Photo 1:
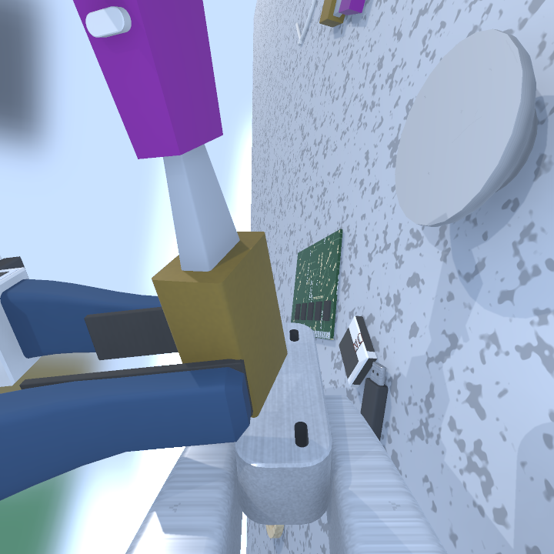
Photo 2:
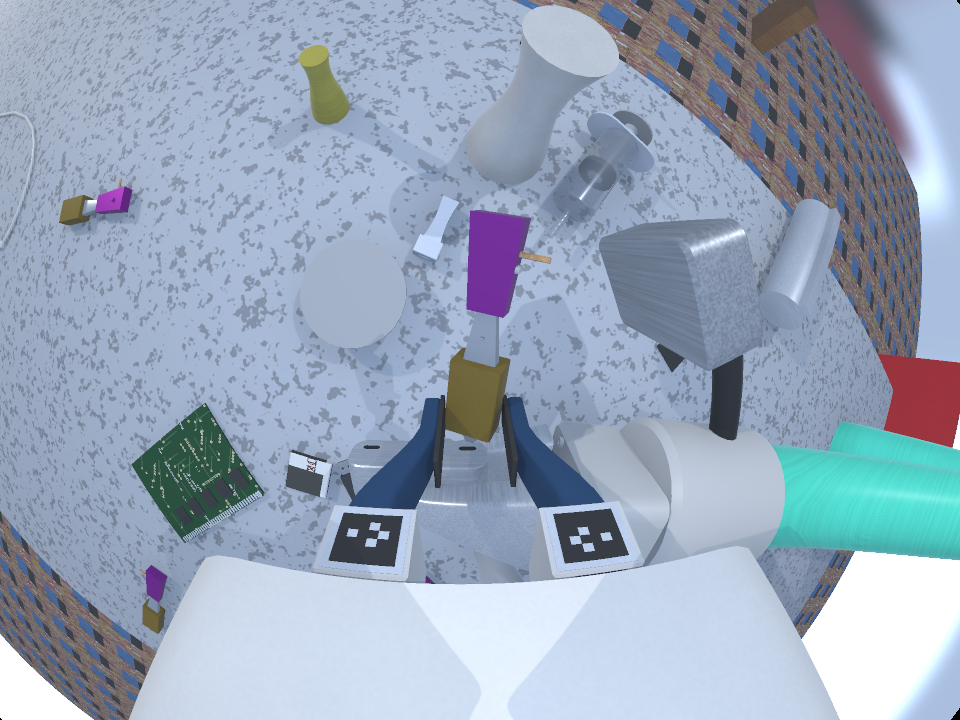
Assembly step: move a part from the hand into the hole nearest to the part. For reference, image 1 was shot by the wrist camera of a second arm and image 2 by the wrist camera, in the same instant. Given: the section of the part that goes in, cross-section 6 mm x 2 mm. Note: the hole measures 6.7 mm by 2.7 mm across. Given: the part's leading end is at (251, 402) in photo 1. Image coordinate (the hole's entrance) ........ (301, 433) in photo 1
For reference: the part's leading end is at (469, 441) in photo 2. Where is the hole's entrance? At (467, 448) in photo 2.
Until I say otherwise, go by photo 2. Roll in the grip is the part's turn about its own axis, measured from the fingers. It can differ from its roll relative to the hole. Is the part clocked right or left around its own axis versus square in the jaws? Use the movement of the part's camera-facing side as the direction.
left
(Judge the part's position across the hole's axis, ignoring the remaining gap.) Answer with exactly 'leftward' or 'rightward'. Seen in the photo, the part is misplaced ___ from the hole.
rightward
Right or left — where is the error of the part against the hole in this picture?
Right
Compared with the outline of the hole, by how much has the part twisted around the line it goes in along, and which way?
Clockwise, 20°.
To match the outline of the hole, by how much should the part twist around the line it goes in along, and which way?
Anticlockwise, 20°.
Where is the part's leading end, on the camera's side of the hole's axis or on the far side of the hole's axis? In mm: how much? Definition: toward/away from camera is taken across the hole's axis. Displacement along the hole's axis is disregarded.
9.5 mm to the camera's side
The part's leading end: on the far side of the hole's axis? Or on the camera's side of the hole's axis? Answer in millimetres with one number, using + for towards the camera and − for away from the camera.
+9.5
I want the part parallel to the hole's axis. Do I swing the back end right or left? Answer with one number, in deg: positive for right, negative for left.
-7
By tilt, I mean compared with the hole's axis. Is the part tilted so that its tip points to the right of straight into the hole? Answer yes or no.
no
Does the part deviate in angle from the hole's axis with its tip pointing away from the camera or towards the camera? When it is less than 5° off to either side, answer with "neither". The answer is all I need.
away
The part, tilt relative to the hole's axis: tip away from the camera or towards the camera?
away
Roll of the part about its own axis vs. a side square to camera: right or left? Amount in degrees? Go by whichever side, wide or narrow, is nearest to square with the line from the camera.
15° left
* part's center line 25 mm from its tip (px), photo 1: (222, 291)
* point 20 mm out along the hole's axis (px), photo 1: (302, 349)
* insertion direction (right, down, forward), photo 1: [0.02, 0.93, 0.38]
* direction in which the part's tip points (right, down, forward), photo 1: [0.16, 0.87, 0.48]
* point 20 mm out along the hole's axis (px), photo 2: (466, 401)
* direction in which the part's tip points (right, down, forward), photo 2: [-0.12, 0.89, 0.43]
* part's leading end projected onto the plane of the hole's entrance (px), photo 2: (469, 462)
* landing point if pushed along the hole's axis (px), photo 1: (253, 437)
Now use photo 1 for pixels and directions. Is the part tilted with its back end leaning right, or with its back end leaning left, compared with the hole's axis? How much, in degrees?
8° left
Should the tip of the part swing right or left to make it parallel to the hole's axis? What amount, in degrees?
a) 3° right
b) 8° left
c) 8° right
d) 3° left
b
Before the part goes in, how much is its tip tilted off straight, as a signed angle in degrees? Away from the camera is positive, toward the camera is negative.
+7°
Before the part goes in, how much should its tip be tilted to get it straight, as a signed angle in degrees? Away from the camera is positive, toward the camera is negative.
-7°
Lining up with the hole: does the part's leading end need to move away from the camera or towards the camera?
away
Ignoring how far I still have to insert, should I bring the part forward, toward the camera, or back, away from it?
I should bring it back.
